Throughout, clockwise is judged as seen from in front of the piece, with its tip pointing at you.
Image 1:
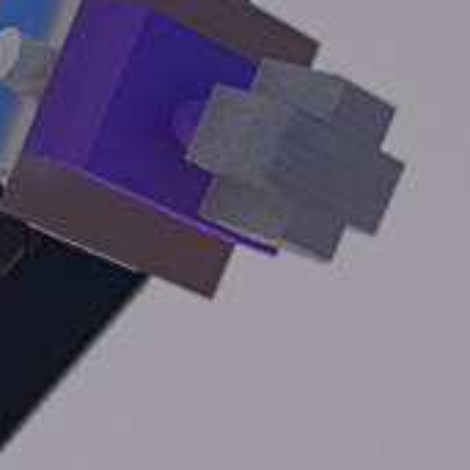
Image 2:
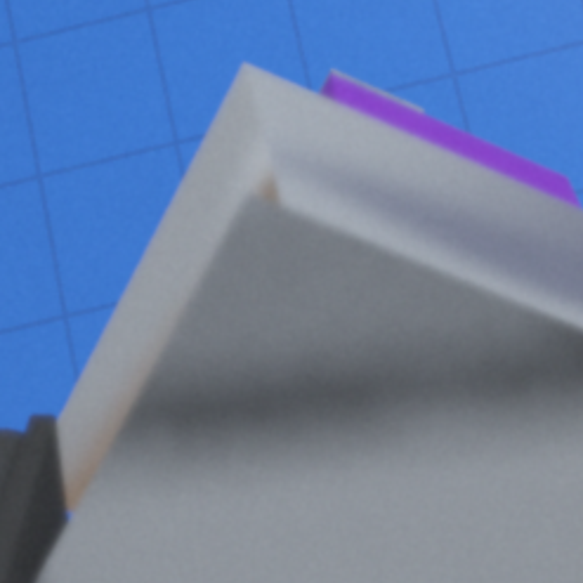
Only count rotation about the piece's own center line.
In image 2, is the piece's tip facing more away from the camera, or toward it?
Away
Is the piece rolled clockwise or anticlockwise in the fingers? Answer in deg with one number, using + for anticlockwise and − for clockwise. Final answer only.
27
